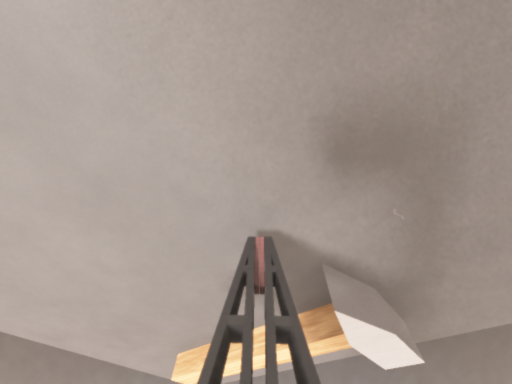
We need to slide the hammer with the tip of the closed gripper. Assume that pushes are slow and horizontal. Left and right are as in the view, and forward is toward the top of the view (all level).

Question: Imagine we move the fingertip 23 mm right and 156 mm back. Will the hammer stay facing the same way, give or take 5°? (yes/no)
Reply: no

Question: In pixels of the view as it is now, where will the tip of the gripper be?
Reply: (282, 351)

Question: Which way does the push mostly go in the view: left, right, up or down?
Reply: down

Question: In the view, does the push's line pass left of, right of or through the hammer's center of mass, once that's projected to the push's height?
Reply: Left of it

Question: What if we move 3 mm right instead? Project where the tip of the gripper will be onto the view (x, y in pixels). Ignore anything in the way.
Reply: (265, 241)

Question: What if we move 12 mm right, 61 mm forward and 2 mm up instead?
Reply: (298, 121)

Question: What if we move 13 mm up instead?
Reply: (259, 263)

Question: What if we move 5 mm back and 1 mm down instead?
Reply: (259, 246)
